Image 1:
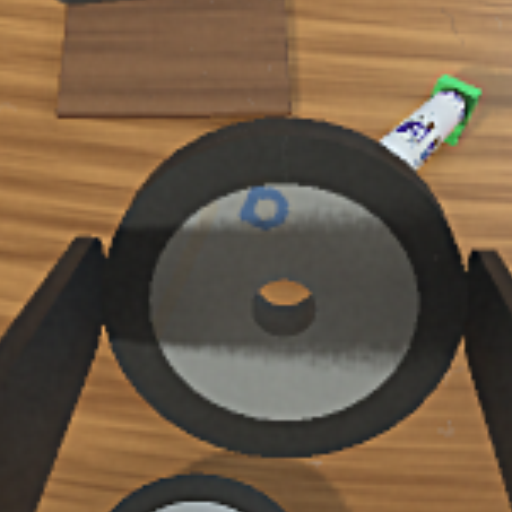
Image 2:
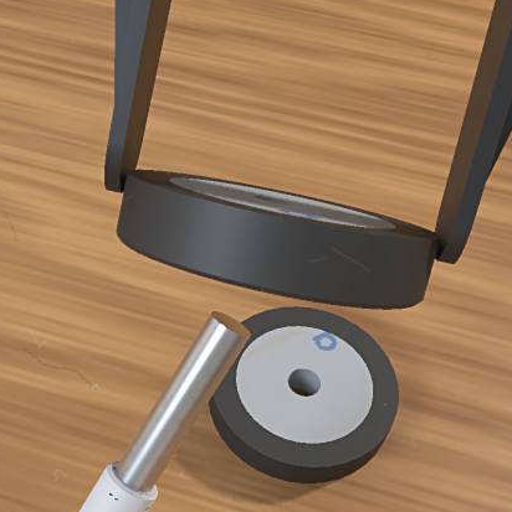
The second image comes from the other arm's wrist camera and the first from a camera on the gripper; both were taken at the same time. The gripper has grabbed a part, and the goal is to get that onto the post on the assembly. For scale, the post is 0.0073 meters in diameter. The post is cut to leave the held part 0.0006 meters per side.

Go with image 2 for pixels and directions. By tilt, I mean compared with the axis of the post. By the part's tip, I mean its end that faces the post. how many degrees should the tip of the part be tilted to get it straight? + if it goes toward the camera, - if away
-2°

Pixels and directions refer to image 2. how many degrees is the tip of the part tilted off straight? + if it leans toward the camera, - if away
+2°

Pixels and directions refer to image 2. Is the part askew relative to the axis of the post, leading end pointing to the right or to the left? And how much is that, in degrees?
Right, 19°

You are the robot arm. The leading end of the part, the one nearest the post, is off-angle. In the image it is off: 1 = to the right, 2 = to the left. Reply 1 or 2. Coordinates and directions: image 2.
1

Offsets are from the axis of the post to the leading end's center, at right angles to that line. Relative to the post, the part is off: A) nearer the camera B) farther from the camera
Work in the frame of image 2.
B

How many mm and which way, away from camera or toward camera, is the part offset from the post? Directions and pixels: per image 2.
2.7 mm away from the camera.
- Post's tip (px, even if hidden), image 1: (307, 240)
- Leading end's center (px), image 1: (284, 278)
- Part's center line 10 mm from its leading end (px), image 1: (283, 307)
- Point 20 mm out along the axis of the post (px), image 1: (261, 282)
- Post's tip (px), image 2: (231, 323)
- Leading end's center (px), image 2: (265, 265)
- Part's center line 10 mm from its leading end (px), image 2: (280, 204)
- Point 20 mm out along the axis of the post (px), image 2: (298, 217)
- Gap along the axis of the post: 0.0104 m
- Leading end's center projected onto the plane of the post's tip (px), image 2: (232, 319)
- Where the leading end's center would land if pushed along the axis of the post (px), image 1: (307, 257)
